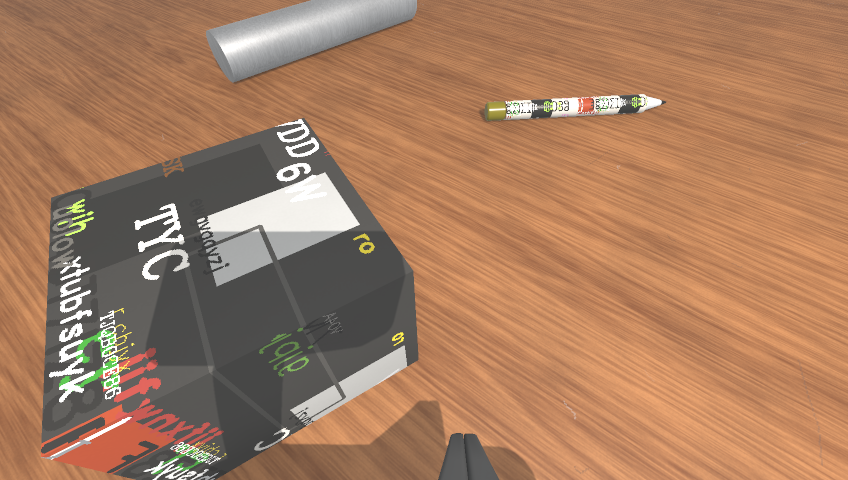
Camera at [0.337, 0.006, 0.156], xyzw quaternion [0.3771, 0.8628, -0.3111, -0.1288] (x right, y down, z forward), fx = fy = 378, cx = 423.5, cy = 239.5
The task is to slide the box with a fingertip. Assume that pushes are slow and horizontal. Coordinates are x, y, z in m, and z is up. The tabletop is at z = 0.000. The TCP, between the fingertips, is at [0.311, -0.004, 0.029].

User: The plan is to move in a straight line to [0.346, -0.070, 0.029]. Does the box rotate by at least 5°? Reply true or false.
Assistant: true

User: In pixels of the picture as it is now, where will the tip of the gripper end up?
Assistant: [245, 378]

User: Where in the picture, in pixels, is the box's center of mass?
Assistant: [253, 287]

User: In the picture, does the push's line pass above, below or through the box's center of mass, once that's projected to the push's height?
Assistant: Below it
